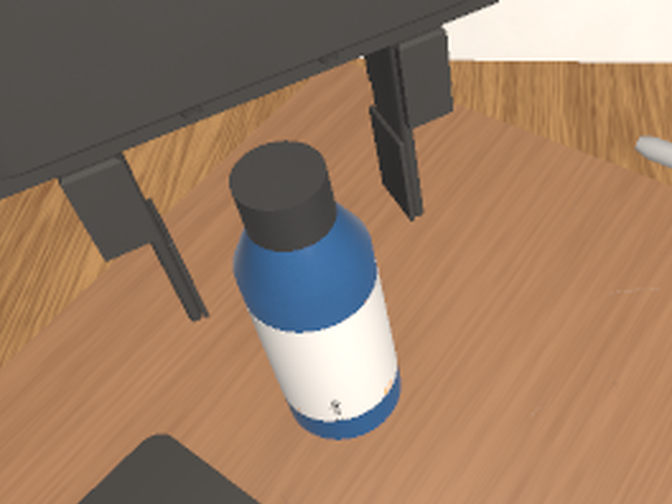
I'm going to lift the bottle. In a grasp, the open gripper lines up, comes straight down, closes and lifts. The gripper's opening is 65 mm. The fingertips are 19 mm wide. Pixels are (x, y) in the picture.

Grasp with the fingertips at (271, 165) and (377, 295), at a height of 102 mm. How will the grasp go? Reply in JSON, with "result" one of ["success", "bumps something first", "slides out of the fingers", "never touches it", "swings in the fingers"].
{"result": "success"}
